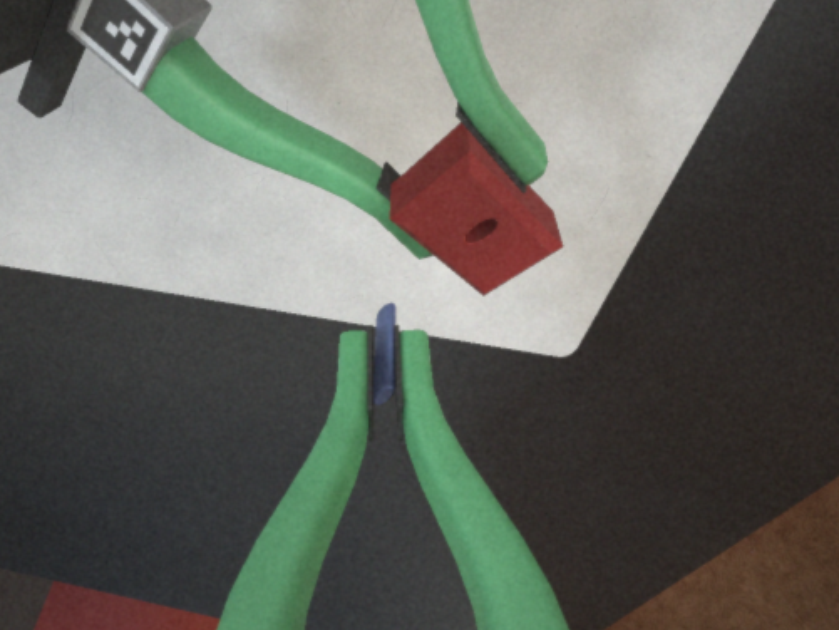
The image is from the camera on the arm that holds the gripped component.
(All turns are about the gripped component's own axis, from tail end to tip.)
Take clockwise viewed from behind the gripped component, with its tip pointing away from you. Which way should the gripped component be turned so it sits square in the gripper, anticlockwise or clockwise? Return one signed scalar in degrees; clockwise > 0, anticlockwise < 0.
-27
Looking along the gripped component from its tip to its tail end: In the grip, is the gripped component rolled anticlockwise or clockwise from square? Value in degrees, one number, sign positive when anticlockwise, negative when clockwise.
27
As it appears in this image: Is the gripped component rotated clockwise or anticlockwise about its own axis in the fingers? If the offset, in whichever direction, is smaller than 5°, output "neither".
clockwise
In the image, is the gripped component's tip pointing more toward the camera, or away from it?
away
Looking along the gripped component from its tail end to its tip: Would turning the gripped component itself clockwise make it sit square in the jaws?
no
